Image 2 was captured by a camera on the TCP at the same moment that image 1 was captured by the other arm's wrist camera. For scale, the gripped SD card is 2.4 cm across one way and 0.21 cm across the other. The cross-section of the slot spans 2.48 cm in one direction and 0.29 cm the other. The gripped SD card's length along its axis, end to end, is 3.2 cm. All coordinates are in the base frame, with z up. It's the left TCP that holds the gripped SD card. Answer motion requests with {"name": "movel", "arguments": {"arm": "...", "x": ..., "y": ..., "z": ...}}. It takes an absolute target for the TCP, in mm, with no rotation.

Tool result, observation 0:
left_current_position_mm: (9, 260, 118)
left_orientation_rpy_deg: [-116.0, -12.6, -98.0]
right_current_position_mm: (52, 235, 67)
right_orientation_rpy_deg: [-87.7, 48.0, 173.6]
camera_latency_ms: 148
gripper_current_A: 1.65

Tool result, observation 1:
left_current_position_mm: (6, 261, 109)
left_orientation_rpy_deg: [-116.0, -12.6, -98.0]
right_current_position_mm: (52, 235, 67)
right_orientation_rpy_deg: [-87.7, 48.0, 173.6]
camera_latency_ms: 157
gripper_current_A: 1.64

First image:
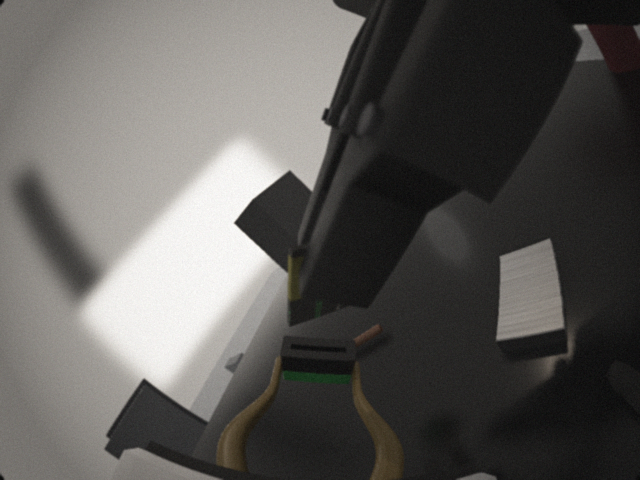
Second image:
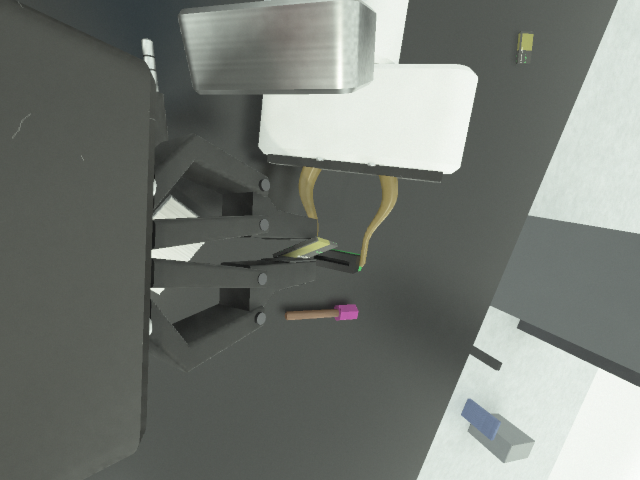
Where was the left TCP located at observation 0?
(9, 260, 118)

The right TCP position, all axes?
(52, 235, 67)

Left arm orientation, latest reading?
[-116.0, -12.6, -98.0]
